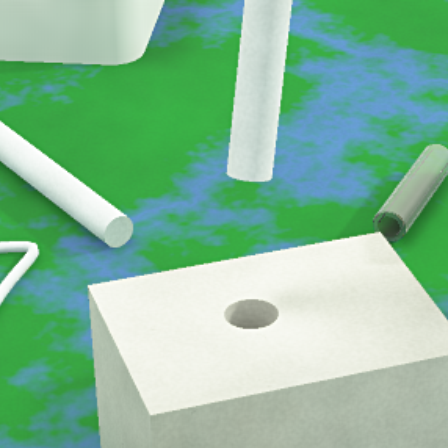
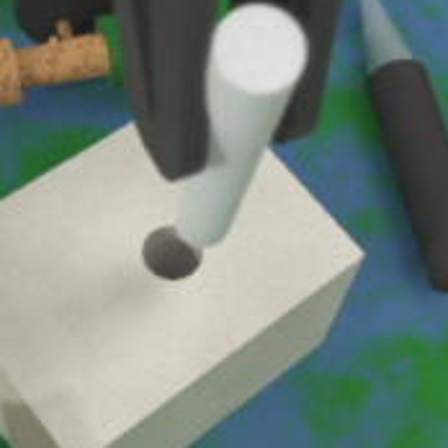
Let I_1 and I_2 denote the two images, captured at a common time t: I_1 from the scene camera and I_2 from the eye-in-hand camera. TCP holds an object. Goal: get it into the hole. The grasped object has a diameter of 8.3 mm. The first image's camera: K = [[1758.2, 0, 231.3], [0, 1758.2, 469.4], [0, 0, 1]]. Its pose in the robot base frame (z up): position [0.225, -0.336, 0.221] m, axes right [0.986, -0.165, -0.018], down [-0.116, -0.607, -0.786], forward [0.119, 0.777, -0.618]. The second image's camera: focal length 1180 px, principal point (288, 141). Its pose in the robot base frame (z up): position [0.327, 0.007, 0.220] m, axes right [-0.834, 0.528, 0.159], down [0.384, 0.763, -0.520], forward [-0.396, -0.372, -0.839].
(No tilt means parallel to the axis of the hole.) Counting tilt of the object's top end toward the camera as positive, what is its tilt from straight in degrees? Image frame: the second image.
16°
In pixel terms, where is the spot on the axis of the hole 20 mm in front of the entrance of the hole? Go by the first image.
(250, 220)
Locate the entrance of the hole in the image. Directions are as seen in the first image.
(251, 313)
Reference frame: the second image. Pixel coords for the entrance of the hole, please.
(172, 252)
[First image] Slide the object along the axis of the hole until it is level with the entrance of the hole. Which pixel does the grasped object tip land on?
(250, 292)
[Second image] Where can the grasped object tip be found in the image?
(203, 220)
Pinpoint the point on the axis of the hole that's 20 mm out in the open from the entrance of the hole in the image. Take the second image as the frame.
(182, 195)
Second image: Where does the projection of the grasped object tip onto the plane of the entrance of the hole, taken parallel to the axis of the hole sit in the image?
(188, 290)
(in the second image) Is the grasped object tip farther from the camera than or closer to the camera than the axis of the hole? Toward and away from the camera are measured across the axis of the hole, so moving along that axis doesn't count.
closer
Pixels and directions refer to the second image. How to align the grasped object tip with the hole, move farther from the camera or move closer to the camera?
farther
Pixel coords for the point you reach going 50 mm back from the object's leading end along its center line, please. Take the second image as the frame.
(234, 123)
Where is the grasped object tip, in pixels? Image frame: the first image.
(249, 175)
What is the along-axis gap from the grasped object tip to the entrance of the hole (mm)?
25.1 mm
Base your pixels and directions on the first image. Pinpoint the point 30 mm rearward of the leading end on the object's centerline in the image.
(267, 8)
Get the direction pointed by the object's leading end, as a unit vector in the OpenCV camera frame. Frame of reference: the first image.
[-0.10, 0.91, 0.40]
